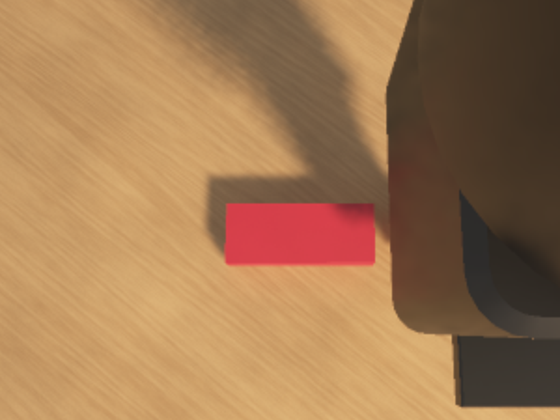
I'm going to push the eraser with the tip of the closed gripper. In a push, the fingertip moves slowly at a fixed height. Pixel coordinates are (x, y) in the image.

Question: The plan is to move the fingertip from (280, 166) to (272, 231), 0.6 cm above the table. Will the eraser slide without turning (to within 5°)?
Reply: No
